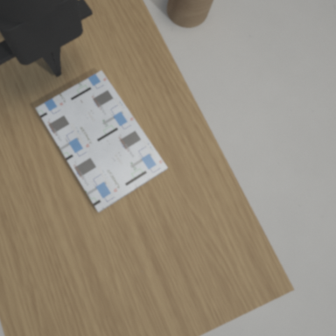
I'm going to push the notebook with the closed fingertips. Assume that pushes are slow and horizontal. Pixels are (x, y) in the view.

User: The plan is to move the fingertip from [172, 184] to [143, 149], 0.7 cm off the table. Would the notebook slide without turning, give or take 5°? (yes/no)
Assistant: no
